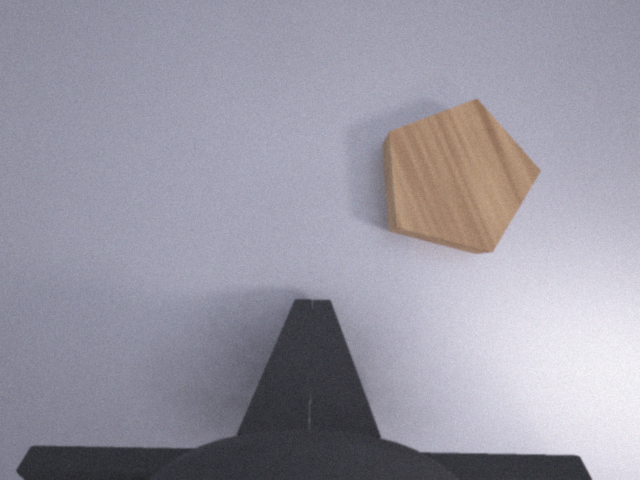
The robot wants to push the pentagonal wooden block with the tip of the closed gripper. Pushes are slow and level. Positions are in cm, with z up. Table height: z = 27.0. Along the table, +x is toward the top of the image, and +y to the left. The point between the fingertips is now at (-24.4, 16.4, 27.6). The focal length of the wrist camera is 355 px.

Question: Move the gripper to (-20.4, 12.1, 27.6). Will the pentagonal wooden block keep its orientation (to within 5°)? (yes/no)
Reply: yes

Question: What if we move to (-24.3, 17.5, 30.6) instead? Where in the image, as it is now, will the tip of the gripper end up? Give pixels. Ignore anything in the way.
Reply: (276, 314)
